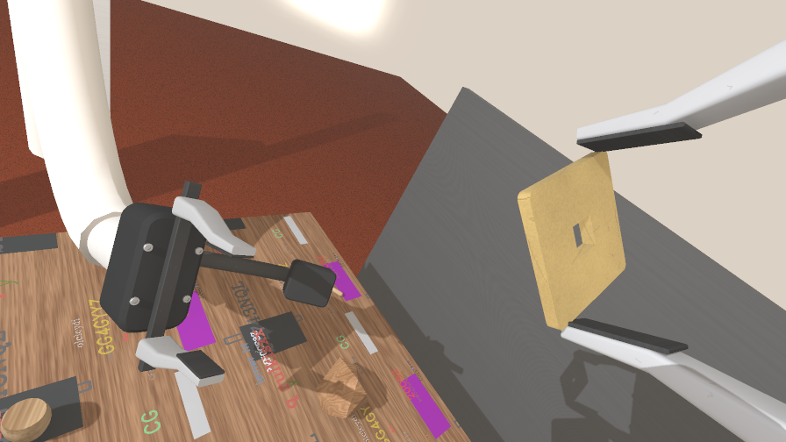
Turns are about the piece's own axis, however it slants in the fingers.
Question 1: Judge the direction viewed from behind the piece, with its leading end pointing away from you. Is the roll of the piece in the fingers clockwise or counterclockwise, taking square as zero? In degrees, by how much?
counterclockwise, 28 degrees

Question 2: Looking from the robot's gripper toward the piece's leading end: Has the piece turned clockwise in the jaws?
no

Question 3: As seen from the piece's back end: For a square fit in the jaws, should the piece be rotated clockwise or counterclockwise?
clockwise
